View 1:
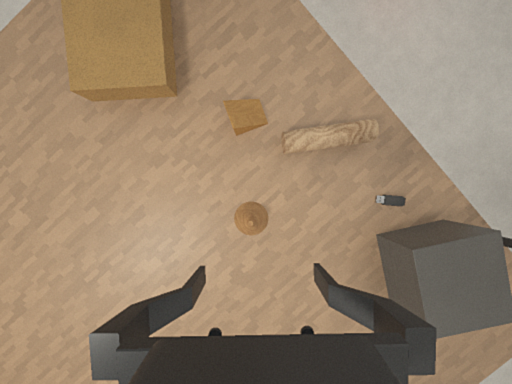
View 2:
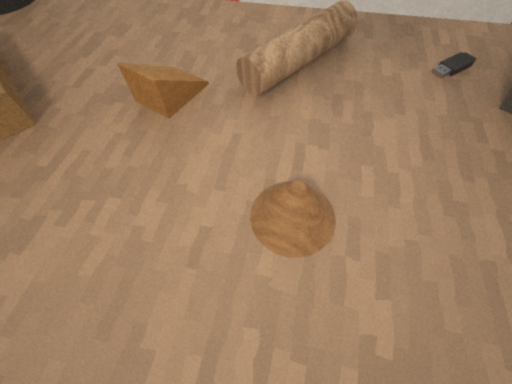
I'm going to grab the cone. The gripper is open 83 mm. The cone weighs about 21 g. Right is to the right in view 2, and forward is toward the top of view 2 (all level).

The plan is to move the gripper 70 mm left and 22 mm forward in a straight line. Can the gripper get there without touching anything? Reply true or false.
true
